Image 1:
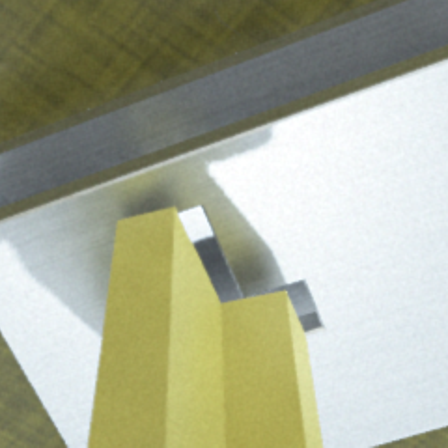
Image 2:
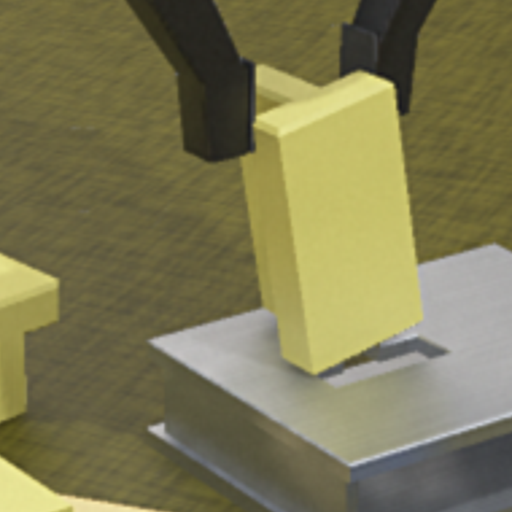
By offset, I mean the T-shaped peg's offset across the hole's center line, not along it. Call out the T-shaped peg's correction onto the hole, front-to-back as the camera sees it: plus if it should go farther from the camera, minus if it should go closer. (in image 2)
-2.3 mm

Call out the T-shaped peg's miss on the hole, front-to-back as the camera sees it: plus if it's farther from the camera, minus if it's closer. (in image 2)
+2.3 mm

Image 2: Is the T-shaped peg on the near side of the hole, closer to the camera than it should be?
No

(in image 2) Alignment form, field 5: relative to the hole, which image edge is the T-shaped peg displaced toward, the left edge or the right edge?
Left edge

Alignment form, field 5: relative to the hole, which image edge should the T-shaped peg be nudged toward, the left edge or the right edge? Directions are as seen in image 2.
Right edge

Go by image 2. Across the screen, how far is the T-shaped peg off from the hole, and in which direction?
5.1 mm to the left

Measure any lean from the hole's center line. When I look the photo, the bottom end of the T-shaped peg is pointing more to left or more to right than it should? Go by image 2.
right

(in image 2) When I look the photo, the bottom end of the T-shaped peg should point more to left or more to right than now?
left

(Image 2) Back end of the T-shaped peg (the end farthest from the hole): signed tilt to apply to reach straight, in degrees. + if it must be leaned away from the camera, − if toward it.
6°

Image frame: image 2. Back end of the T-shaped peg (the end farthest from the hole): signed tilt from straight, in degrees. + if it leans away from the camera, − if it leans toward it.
-6°

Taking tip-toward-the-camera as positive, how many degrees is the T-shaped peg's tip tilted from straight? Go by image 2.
-6 degrees
